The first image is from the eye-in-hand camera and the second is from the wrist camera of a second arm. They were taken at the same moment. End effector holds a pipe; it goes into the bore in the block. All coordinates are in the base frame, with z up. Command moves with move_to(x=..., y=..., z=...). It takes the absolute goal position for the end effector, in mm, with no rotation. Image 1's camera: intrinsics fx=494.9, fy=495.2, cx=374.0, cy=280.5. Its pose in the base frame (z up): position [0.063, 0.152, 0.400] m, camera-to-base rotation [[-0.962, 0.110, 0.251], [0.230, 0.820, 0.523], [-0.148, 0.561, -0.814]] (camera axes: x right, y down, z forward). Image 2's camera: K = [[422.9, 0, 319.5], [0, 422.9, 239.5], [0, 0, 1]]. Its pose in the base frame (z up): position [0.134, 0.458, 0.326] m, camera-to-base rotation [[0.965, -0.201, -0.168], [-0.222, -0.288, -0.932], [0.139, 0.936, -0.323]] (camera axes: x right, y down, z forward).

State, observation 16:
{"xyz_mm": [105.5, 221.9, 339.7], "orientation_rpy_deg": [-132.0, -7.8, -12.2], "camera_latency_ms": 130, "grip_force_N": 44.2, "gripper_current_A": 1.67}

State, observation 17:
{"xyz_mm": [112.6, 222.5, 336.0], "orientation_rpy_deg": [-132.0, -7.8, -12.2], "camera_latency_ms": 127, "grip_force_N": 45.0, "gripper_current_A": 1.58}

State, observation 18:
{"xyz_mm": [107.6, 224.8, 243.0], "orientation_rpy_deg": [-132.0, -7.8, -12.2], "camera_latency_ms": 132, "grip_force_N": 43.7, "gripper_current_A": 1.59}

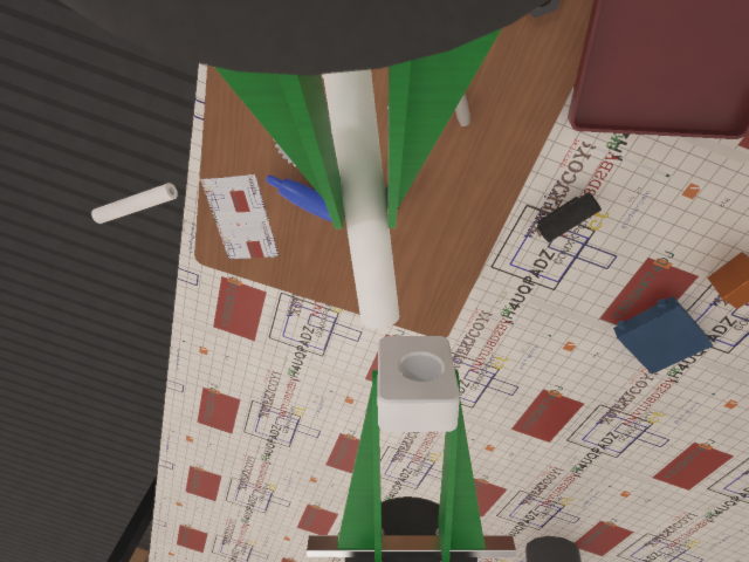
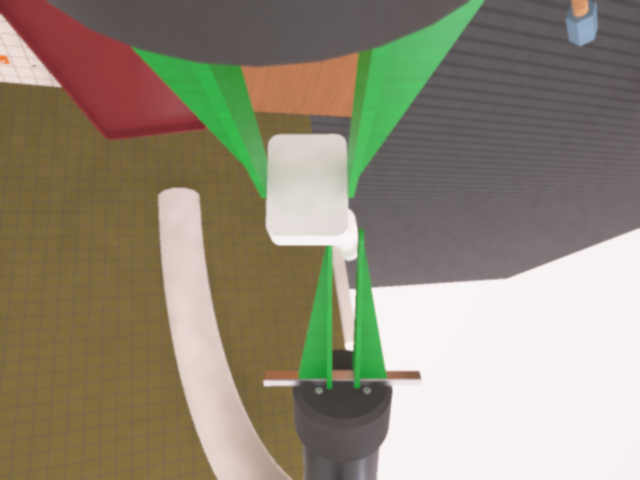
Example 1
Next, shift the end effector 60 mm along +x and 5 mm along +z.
move_to(x=167.6, y=224.8, z=248.0)

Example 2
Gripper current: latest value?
1.59 A

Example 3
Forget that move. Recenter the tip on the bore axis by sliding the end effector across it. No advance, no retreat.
move_to(x=91.9, y=228.4, z=238.0)
